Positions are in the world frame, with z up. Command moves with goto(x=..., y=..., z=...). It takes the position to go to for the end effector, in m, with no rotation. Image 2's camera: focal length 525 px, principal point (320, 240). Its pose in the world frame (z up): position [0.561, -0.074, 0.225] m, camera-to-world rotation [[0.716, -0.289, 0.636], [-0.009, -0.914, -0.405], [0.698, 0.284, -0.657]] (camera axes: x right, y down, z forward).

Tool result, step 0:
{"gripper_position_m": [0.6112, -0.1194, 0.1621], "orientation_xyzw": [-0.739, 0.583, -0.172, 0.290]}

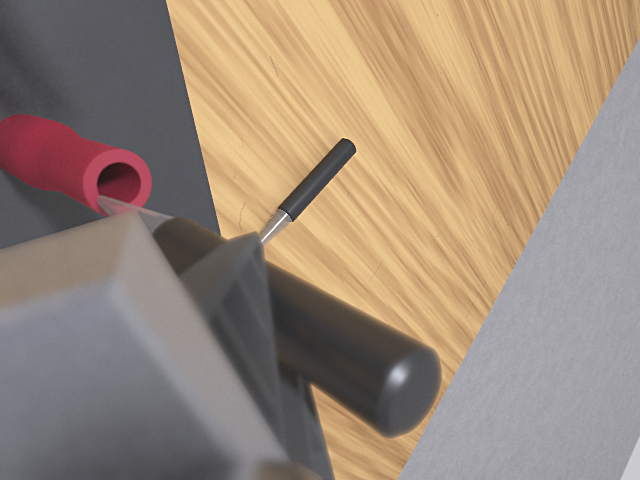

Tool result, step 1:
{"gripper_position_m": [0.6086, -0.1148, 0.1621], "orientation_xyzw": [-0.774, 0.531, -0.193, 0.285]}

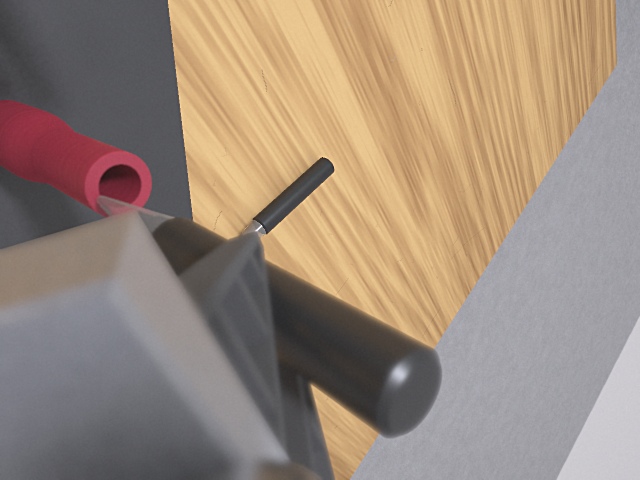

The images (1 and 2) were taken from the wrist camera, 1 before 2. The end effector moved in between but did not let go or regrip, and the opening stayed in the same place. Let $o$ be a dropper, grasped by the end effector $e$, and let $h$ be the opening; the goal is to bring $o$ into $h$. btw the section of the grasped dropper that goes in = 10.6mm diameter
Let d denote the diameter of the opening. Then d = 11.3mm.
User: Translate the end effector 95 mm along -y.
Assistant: goto(x=0.6086, y=-0.2098, z=0.1621)
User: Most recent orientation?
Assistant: [-0.774, 0.531, -0.193, 0.285]
